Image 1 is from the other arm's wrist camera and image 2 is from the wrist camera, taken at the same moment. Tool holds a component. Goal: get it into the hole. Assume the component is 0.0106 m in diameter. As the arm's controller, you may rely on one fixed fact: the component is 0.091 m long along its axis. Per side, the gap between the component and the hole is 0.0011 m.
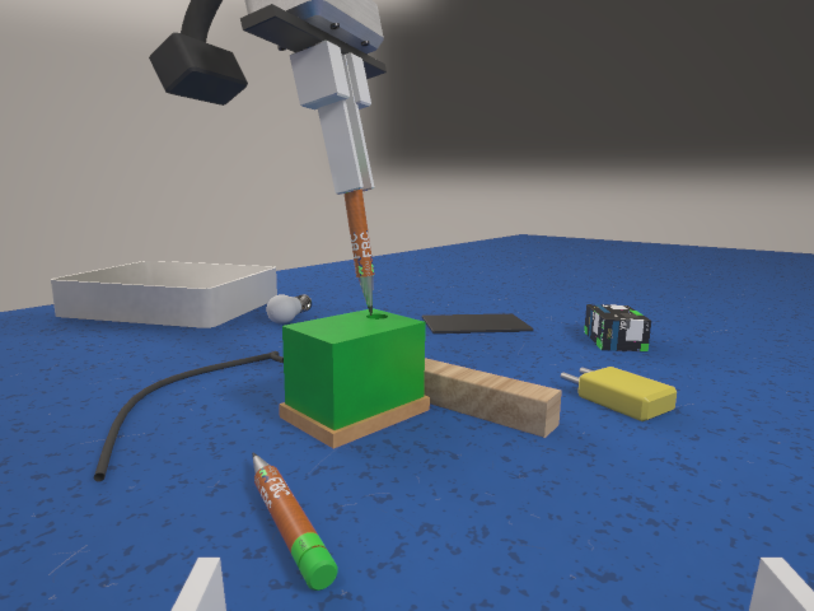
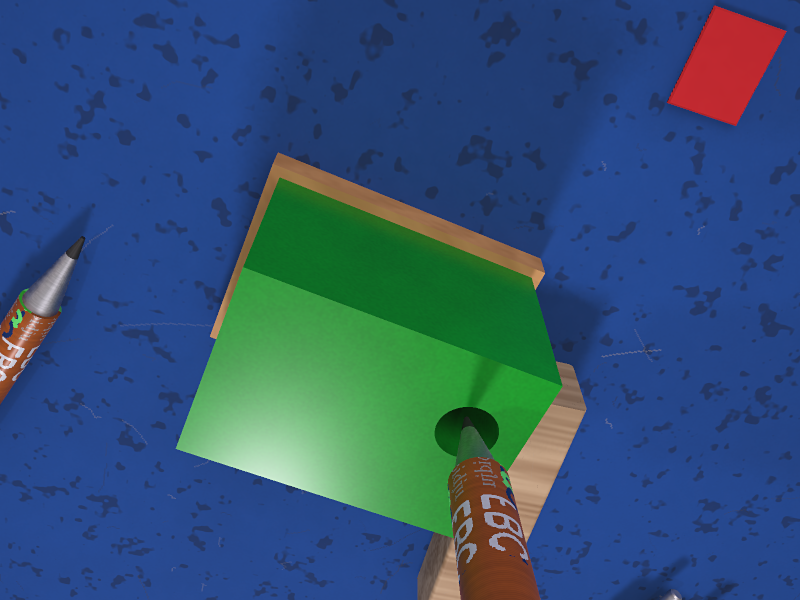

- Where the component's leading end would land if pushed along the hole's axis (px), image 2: (466, 418)
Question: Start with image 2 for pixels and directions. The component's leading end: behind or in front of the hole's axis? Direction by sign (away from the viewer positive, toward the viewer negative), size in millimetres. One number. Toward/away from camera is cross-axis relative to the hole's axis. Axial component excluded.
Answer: -3.6
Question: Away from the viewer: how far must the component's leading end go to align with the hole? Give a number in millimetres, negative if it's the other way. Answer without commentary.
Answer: 3.6
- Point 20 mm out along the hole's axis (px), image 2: (473, 504)
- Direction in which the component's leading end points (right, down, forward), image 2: [-0.01, -0.34, 0.94]
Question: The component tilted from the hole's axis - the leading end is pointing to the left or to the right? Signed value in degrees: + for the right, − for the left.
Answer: -2.3
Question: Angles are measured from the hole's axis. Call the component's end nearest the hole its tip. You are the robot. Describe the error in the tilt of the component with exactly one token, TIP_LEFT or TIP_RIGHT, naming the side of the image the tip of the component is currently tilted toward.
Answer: TIP_LEFT
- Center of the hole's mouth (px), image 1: (377, 316)
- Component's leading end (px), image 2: (466, 419)
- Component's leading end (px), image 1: (371, 315)
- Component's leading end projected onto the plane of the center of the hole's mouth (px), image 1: (371, 315)
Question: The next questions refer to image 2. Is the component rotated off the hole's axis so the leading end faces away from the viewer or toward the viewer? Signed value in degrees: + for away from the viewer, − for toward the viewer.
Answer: 9.6
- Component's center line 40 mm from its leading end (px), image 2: (490, 546)
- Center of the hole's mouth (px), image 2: (466, 432)
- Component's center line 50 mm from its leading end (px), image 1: (358, 229)
